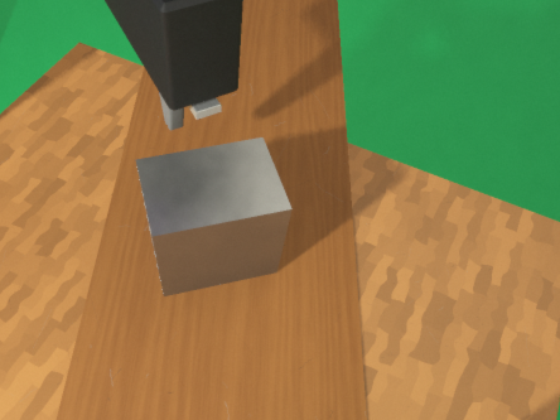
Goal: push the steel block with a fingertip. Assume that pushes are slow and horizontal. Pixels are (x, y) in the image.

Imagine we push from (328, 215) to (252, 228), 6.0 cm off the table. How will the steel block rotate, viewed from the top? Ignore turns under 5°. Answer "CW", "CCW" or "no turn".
CW
